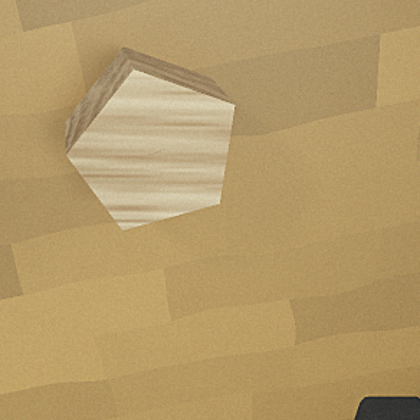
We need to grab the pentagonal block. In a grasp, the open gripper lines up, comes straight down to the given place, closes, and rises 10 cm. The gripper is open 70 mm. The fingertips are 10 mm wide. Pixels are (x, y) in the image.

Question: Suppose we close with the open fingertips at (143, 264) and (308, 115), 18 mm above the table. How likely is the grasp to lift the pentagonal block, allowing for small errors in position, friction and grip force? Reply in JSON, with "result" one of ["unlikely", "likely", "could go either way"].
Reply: {"result": "unlikely"}
